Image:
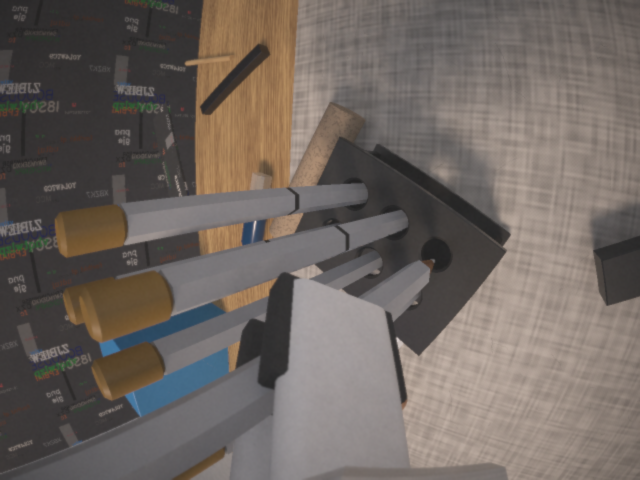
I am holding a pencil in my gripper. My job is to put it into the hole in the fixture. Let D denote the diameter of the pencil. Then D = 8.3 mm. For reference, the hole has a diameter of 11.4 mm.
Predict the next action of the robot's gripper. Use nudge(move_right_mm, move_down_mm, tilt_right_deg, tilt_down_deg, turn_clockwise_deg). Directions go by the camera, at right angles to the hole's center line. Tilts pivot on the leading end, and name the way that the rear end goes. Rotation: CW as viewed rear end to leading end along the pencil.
nudge(-0.9, -0.9, 0, 0, 0)
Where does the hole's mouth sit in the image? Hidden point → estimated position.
(435, 254)
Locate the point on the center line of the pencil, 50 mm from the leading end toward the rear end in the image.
(364, 314)
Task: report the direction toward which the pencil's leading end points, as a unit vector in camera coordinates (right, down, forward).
[0.60, -0.16, 0.78]
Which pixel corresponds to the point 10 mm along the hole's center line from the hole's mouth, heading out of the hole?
(426, 261)
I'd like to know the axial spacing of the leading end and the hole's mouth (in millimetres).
4.3 mm
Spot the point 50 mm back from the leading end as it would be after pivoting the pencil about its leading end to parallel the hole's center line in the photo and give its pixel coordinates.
(364, 315)
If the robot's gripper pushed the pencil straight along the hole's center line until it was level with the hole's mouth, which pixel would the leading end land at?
(437, 257)
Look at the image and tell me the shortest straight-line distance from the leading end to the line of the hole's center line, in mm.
1.3 mm
